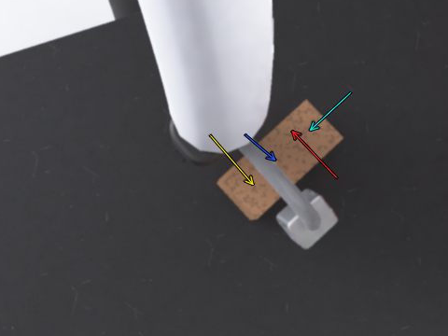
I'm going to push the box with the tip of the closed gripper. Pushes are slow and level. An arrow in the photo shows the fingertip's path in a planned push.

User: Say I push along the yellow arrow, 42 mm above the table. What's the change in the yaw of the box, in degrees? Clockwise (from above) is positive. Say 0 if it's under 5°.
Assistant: -25
